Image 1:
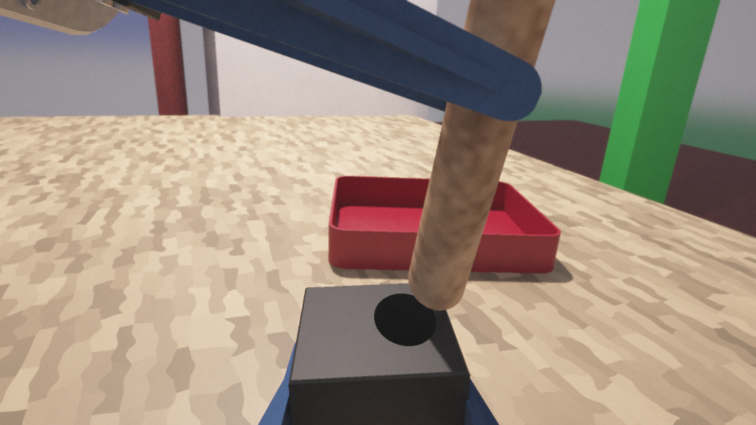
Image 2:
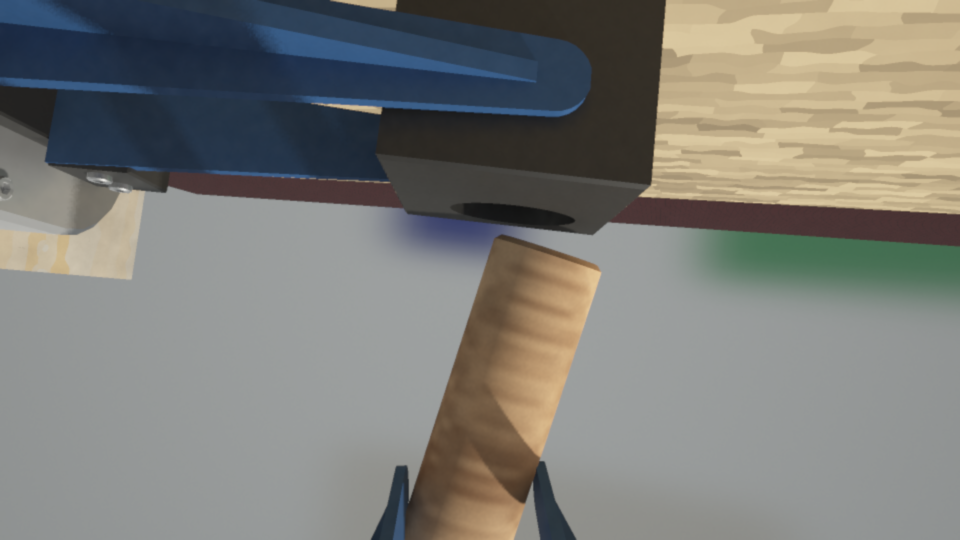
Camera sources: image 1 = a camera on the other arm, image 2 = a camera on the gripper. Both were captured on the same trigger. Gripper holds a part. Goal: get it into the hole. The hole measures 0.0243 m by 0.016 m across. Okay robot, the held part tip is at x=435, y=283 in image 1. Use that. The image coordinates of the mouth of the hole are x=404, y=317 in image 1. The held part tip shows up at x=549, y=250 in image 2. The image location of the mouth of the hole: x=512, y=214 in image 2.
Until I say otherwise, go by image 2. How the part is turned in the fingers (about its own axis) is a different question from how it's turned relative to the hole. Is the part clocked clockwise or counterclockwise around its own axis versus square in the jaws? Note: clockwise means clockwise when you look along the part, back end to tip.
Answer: clockwise

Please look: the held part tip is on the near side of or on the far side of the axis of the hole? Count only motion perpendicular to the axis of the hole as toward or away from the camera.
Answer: far side

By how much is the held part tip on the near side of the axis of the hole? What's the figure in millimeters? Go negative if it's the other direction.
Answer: -10.2

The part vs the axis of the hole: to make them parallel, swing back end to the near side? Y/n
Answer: yes

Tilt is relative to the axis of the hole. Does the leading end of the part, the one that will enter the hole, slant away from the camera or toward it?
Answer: toward

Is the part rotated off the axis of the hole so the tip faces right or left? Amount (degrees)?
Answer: right, 12.0°

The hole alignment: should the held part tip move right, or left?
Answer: left

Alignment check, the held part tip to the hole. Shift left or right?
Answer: left

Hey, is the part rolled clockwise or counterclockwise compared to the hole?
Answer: clockwise

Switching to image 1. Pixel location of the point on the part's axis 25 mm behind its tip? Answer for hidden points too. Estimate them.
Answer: x=456, y=206

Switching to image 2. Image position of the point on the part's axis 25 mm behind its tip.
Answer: x=513, y=363

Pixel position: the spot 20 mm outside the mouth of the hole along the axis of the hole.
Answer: x=501, y=317

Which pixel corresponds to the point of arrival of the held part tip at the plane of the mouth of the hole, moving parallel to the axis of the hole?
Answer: x=552, y=229

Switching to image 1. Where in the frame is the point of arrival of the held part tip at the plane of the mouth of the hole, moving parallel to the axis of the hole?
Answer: x=434, y=297
